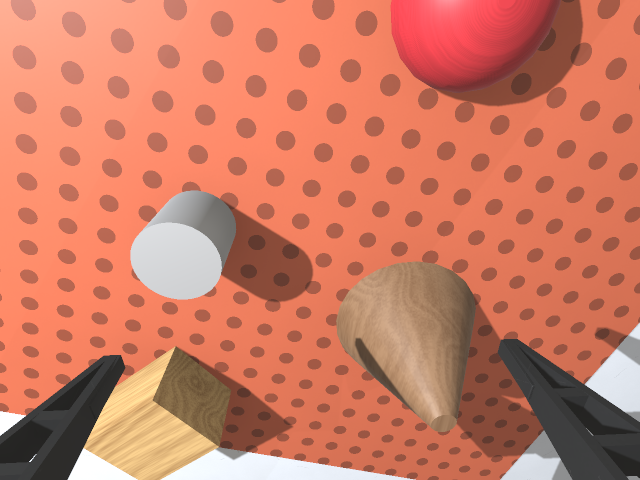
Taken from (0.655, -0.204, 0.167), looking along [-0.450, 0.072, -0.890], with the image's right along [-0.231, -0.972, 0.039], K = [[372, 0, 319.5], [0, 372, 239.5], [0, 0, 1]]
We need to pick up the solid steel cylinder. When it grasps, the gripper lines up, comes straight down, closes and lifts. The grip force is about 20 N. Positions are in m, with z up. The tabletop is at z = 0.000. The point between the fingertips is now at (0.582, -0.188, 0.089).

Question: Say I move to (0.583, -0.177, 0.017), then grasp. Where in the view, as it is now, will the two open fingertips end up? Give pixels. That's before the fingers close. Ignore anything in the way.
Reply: (168, 242) and (400, 235)

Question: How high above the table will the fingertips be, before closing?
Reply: 0.017 m

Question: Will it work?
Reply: No.

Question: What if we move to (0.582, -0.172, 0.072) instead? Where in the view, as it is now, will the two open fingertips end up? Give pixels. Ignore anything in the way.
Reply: (100, 331) and (426, 318)

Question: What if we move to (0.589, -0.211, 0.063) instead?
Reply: (214, 271) and (532, 260)

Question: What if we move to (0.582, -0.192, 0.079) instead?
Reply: (152, 332) and (497, 319)

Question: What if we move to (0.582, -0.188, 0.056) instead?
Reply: (164, 291) and (456, 281)

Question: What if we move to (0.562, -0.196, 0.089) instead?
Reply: (180, 403) and (526, 388)

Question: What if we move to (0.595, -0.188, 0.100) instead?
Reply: (75, 353) and (519, 336)

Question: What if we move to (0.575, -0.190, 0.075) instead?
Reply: (161, 340) and (486, 327)

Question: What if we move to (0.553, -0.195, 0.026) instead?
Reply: (227, 300) and (452, 292)
